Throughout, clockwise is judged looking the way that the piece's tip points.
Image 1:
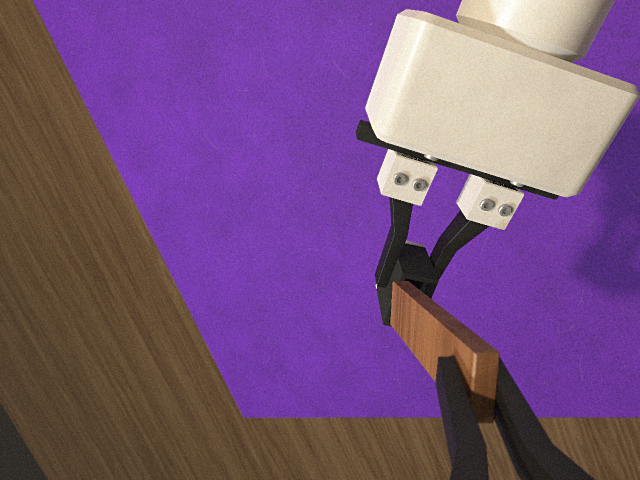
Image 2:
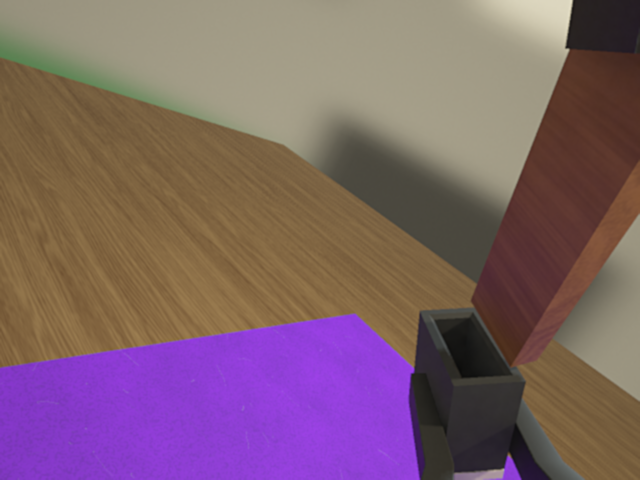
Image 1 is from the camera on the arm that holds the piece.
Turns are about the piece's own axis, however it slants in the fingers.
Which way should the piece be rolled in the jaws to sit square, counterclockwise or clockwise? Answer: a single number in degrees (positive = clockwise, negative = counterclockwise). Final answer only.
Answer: -4

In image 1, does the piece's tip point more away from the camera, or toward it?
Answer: away
